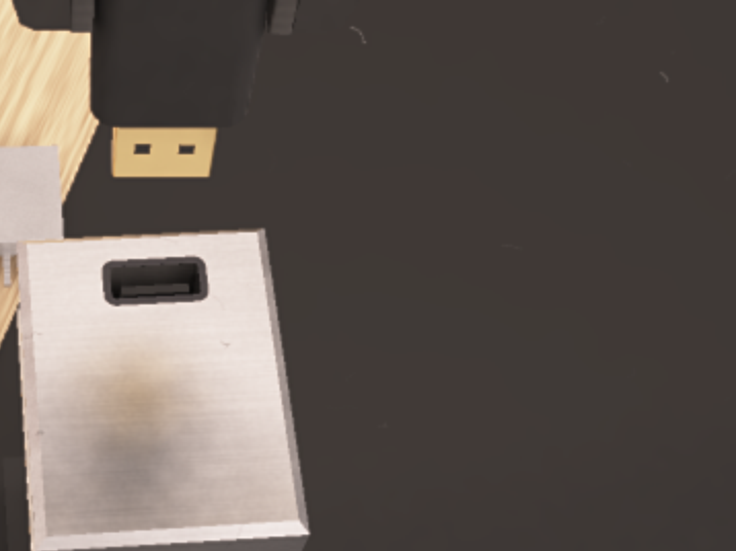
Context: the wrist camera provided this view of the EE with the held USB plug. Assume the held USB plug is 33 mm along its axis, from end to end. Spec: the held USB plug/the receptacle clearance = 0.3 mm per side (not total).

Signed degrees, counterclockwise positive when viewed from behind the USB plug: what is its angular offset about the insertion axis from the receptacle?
-4
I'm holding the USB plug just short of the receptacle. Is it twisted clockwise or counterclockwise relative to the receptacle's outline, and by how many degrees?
Clockwise, 4 degrees.
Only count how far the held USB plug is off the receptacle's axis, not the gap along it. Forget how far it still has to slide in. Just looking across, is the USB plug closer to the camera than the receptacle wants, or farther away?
farther away
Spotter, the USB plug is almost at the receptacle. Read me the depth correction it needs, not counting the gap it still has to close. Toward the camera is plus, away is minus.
+0.7 mm
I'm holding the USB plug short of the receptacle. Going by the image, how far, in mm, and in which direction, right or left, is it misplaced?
1.1 mm, left
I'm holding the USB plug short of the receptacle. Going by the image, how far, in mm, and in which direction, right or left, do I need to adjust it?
1.1 mm, right
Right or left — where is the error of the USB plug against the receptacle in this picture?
Left
